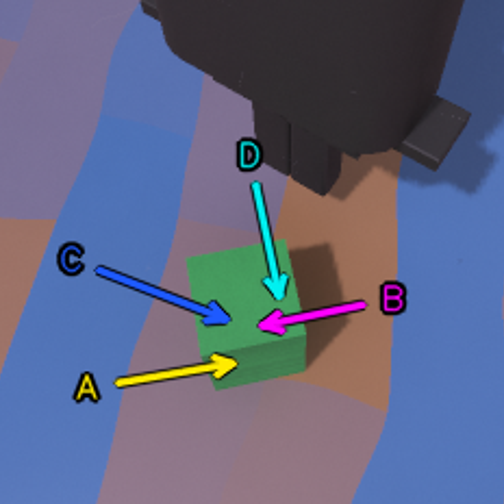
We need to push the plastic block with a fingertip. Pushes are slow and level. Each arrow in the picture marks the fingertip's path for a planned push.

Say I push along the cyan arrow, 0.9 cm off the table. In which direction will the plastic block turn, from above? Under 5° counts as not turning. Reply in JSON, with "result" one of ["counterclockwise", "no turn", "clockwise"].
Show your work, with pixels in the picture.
The push goes from [255, 184] to [279, 295].
In the picture, it goes mostly down.
The center of mass is at [248, 318]. Projected to the push's height, it's at [251, 329].
The push's line passes right of the center of mass.
Pushing down, right of the center of mass, turns it clockwise.
Answer: {"result": "clockwise"}
